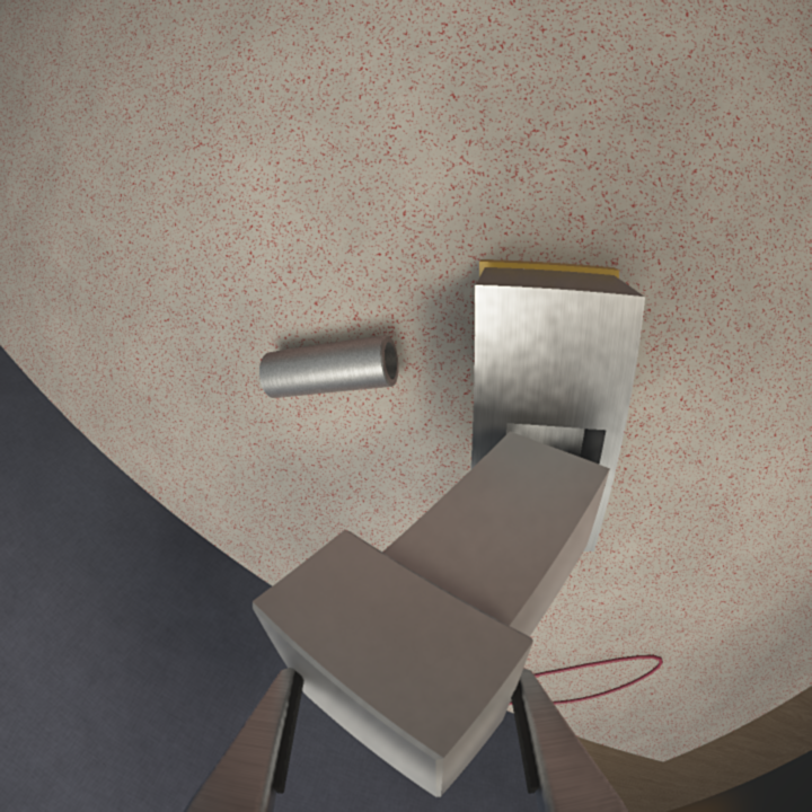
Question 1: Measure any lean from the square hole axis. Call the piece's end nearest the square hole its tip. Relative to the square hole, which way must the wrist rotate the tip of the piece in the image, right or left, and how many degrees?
Left, 27 degrees

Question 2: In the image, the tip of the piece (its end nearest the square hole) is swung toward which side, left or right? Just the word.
right

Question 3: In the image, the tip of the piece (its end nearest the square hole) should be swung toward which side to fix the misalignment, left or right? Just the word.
left

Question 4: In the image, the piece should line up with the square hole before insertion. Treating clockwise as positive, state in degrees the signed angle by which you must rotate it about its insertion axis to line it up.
-2°

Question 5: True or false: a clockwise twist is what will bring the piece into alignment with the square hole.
False

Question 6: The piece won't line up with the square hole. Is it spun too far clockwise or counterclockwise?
It's spun 2° too far clockwise.

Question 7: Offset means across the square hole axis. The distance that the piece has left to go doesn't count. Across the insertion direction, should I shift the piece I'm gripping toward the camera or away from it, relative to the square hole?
I should shift it away from the camera.

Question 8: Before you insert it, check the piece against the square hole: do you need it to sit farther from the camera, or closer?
Farther
